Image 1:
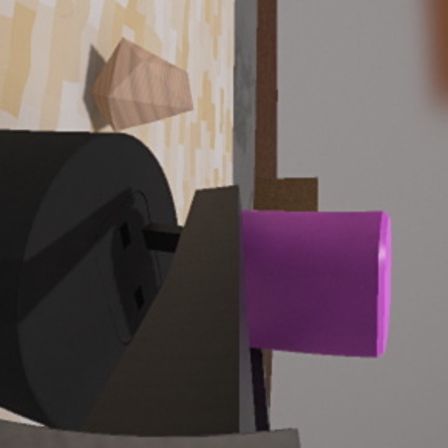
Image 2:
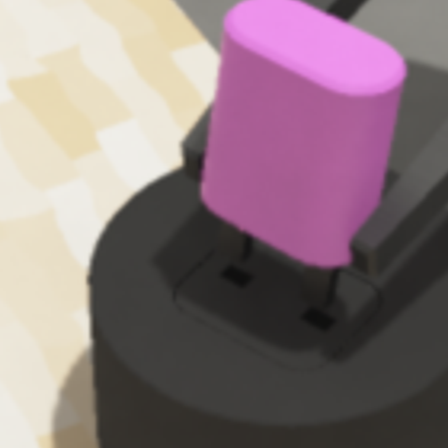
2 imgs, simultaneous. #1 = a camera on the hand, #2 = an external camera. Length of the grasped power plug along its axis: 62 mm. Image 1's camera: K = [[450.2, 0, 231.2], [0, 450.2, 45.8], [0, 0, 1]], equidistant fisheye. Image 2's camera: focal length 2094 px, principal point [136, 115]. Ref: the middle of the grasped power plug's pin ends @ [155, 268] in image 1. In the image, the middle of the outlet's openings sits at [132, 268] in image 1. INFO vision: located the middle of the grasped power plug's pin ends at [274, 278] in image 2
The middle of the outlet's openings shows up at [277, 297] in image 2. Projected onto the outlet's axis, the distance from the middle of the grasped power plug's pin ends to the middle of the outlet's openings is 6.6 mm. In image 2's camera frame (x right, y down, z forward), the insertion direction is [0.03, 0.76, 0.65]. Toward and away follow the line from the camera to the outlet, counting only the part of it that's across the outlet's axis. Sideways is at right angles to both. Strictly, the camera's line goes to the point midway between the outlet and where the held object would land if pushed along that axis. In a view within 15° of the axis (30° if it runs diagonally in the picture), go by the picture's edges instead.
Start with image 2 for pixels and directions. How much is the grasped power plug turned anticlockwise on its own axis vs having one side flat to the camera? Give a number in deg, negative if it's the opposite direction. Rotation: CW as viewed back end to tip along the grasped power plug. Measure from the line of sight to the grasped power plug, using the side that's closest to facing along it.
-29.4
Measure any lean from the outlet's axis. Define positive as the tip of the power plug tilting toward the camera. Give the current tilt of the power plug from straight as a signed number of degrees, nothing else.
5.1
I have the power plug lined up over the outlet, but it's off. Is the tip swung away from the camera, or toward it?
Toward the camera.
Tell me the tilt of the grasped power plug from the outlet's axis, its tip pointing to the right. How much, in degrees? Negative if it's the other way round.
-6.7
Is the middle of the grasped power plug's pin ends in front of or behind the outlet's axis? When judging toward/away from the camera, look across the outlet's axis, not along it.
In front
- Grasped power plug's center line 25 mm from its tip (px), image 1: [238, 280]
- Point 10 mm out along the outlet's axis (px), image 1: [165, 272]
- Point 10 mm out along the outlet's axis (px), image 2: [277, 264]
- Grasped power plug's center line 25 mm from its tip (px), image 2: [290, 186]
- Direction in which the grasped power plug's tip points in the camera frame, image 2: [-0.09, 0.81, 0.58]
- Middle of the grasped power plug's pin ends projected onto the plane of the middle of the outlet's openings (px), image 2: [274, 299]
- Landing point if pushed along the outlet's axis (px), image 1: [133, 266]
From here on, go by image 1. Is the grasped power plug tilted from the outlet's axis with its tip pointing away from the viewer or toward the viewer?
Away
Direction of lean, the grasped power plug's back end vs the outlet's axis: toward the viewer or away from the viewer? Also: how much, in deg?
Toward, 8.0 degrees
